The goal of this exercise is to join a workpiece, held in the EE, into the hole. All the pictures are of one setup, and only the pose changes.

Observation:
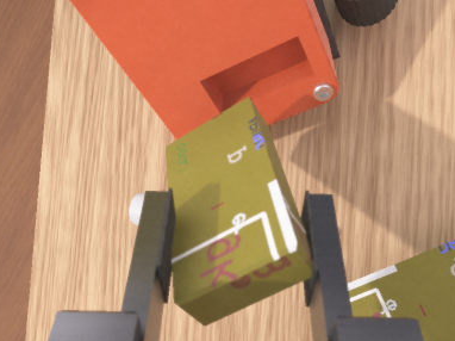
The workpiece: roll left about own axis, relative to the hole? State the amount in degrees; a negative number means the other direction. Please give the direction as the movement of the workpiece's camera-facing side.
3

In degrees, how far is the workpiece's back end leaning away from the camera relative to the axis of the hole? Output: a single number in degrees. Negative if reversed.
-5

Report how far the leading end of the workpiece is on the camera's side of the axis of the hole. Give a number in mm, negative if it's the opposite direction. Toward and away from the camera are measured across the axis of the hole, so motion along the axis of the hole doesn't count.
-13

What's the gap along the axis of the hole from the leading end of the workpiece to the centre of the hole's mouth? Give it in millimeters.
14 mm

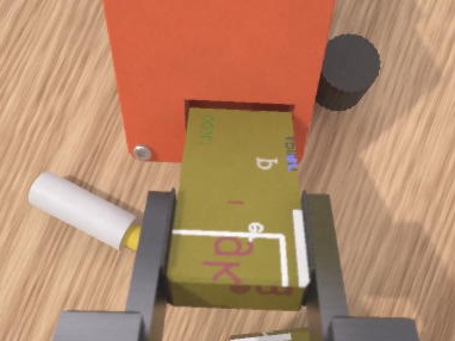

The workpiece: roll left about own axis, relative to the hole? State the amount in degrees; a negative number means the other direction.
0

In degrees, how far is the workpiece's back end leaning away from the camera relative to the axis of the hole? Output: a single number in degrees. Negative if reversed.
0

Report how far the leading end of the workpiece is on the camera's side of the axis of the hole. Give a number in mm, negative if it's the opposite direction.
-1

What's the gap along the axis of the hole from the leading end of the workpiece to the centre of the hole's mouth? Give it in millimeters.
0 mm

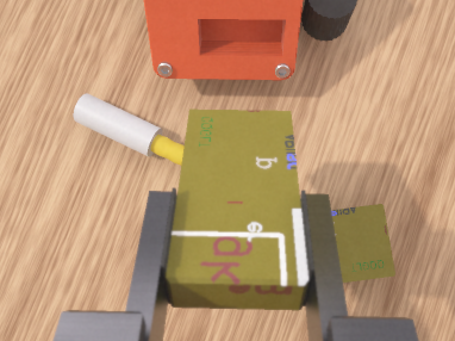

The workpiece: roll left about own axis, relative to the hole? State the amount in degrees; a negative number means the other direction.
0

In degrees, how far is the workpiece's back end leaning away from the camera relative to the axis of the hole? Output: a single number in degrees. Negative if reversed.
0

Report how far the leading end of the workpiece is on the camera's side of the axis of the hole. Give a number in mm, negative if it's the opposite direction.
0

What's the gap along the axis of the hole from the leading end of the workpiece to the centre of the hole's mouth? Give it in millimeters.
57 mm

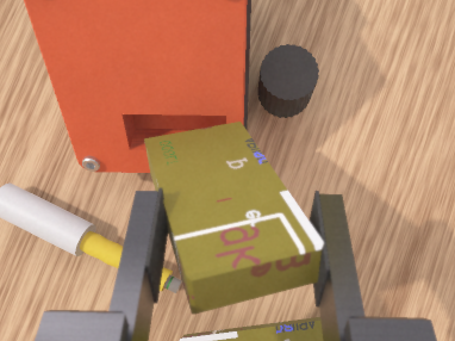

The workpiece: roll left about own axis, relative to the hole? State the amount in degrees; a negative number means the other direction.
1

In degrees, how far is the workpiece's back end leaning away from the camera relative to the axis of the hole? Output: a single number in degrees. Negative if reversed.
-14

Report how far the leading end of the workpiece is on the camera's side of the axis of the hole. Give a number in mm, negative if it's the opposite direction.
2

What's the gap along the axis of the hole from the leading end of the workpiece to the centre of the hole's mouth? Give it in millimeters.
7 mm

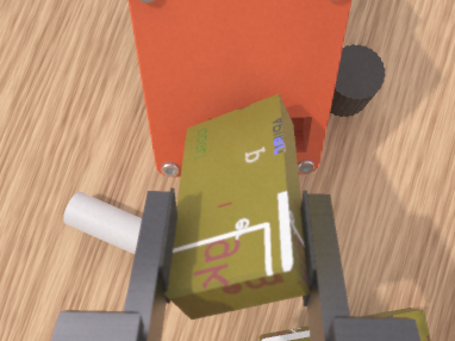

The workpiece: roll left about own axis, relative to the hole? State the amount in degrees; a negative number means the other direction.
25

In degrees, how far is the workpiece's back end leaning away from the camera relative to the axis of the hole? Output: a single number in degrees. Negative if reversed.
0

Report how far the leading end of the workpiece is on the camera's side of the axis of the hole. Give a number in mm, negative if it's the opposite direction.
10

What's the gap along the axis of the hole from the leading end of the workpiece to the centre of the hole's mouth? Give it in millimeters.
5 mm

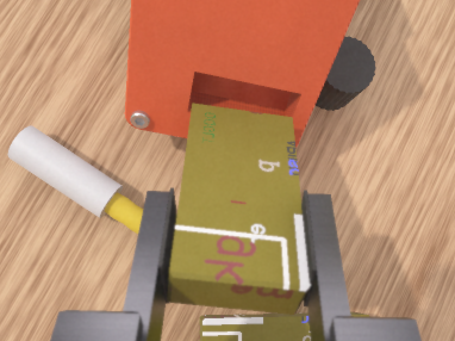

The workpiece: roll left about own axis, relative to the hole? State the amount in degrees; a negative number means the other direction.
4

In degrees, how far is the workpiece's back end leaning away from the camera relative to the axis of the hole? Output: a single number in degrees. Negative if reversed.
0

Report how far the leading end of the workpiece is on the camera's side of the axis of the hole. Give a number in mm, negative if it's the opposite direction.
-4

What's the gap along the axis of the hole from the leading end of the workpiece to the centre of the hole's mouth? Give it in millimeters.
6 mm

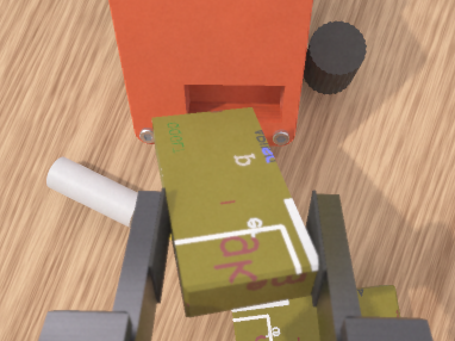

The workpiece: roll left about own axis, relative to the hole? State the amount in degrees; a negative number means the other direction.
-2

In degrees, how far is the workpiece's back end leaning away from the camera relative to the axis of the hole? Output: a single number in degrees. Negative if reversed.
-2

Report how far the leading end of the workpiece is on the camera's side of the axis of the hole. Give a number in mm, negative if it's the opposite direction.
3

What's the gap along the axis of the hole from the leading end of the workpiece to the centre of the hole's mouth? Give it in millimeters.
18 mm

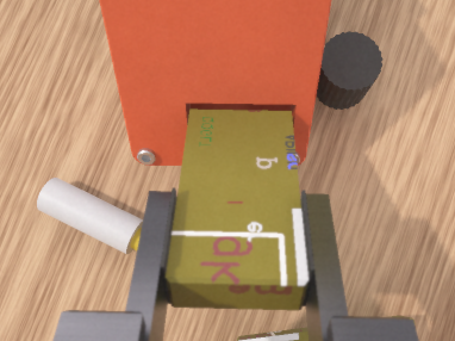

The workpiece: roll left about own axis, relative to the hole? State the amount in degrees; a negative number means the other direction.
0

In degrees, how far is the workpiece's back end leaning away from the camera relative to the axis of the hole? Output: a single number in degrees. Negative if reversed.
0

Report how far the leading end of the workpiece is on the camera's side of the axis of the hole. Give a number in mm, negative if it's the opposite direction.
0

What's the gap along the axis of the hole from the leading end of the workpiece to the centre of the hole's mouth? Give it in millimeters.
0 mm
